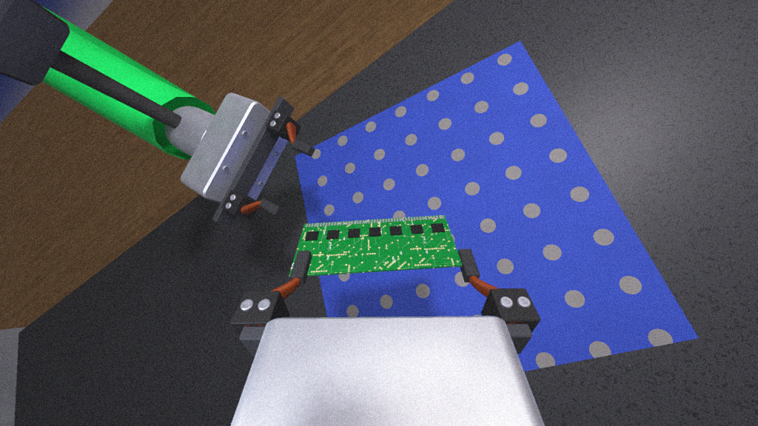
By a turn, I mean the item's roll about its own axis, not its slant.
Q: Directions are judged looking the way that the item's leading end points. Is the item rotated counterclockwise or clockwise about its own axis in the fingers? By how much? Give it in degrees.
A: 2° counterclockwise

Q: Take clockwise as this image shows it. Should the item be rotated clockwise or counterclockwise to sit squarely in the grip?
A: Clockwise

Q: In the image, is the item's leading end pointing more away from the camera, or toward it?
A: Away
